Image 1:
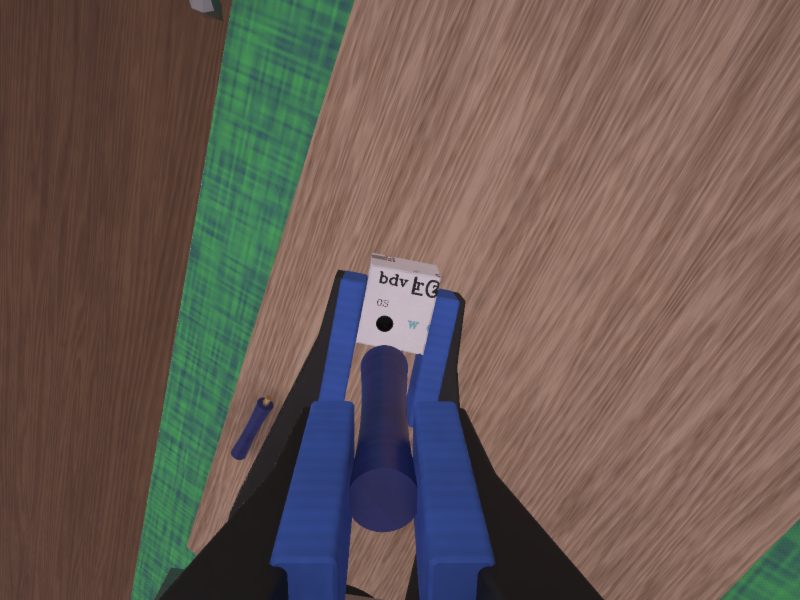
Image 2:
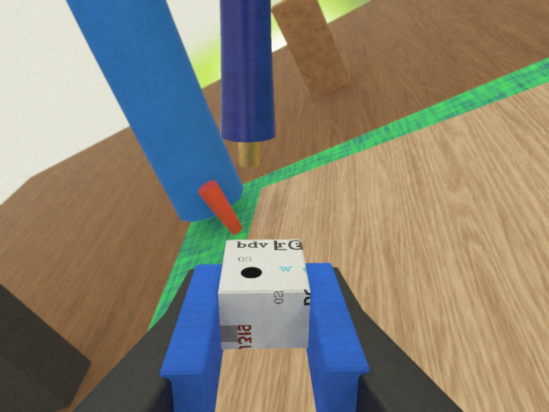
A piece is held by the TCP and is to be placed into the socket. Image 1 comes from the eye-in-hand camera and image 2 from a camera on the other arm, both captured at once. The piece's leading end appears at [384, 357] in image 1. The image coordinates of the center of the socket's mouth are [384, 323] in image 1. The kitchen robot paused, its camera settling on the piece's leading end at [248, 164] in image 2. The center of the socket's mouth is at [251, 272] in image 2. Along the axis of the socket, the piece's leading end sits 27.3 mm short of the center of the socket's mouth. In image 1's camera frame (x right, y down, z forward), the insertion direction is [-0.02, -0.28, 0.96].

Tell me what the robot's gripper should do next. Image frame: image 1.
It's lined up and straight, so guide it straight in.
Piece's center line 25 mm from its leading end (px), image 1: [384, 400]
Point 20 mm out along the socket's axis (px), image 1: [384, 347]
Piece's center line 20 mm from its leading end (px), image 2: [246, 67]
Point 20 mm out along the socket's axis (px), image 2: [249, 195]
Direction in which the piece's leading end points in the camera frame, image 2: [0.00, 0.92, 0.40]
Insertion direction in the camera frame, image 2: [0.00, 0.92, 0.40]
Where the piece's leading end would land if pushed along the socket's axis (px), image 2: [251, 272]
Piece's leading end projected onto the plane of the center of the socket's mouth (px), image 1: [384, 323]
